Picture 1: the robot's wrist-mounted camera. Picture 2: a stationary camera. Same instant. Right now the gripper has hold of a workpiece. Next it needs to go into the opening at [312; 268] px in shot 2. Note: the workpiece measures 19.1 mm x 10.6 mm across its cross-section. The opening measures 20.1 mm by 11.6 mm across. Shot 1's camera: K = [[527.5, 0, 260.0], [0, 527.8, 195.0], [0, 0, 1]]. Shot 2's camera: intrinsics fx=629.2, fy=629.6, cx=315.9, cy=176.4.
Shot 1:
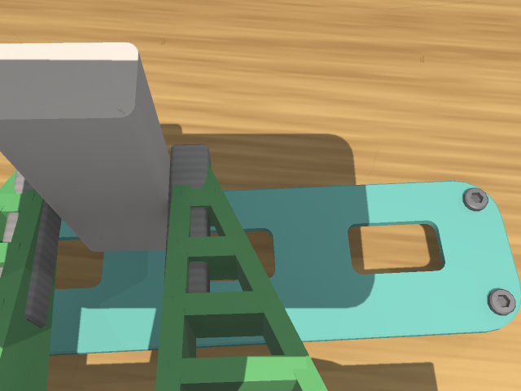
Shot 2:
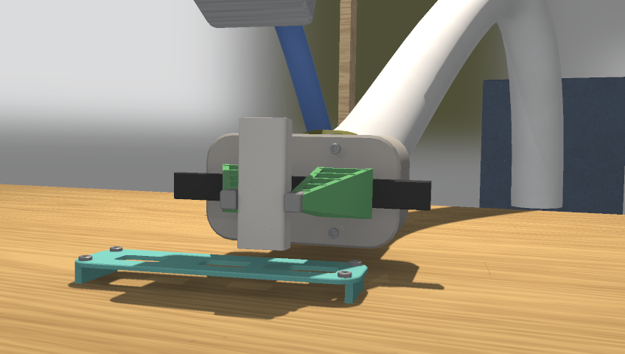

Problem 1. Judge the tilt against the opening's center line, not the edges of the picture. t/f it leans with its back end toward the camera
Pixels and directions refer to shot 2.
false
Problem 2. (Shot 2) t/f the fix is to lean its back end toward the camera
true
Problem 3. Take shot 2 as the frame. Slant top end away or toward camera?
toward
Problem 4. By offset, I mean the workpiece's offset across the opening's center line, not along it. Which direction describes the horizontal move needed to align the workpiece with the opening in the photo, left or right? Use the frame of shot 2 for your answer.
Right
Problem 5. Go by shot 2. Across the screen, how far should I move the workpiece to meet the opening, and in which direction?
19.0 mm to the right
